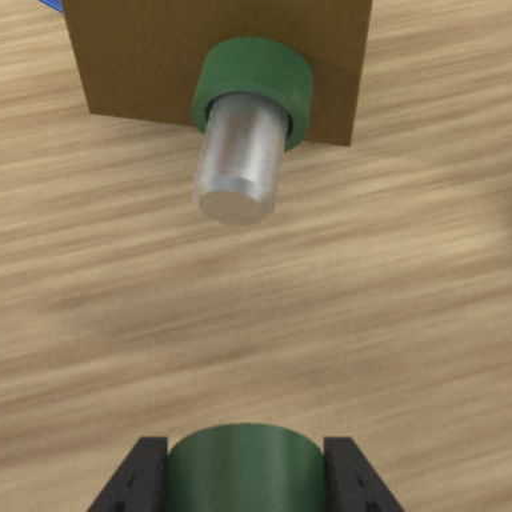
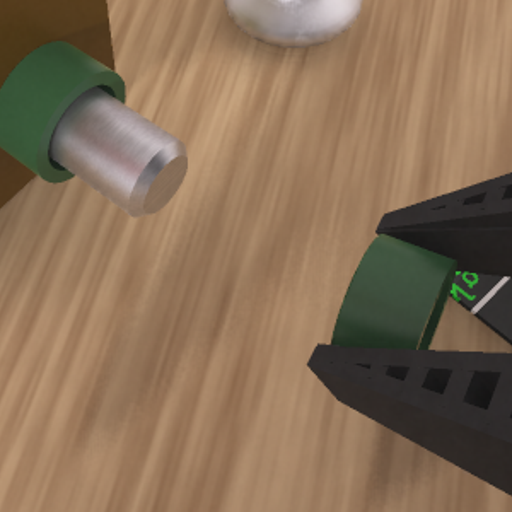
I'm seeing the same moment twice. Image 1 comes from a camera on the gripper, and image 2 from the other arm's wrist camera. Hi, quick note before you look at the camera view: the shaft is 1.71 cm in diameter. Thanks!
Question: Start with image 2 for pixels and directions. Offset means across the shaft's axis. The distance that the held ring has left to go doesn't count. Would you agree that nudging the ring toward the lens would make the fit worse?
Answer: No
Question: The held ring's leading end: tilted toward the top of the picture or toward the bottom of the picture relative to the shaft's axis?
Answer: Down
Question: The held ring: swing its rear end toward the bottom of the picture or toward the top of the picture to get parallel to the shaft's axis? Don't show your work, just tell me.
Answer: Down
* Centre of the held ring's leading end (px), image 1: [245, 459]
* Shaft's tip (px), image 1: [231, 208]
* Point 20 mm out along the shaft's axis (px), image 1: [210, 311]
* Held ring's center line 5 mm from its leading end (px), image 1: [245, 494]
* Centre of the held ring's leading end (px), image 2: [357, 299]
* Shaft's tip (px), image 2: [166, 185]
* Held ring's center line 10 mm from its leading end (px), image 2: [412, 321]
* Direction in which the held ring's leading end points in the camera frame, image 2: [-0.82, -0.31, 0.49]
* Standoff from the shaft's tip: 37.8 mm
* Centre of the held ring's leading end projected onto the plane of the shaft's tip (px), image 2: [195, 190]
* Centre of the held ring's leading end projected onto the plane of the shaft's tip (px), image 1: [275, 247]
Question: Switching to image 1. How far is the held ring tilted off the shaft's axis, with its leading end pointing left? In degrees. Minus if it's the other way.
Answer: +8.6
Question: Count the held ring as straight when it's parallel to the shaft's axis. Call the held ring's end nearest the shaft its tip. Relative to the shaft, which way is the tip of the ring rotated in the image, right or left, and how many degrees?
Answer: Left, 8.6 degrees
